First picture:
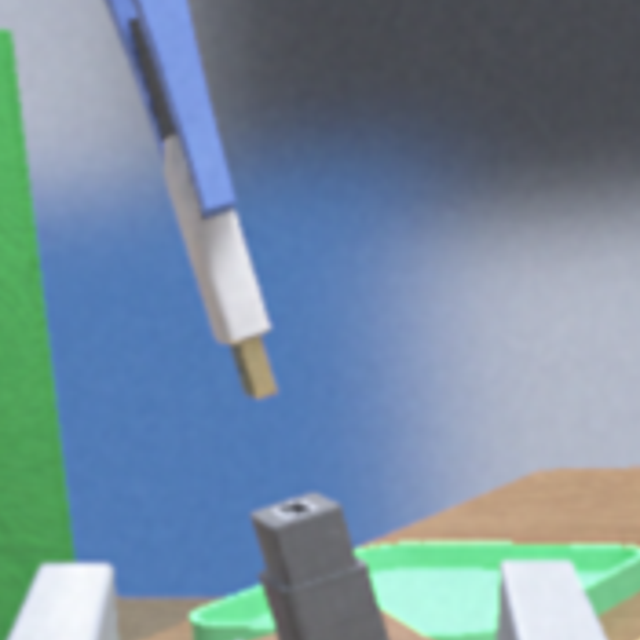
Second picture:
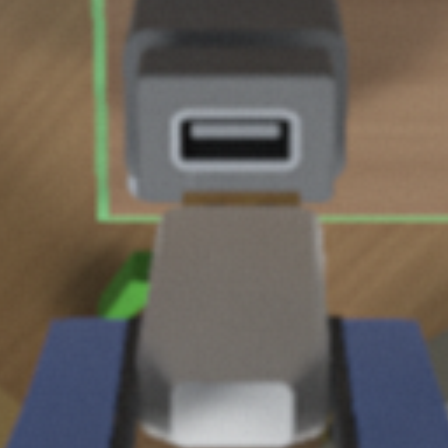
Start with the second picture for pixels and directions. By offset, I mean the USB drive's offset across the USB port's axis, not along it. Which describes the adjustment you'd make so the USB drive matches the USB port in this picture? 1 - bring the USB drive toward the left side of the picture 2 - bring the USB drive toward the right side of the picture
1
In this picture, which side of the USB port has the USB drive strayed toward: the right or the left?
It has strayed toward the right.
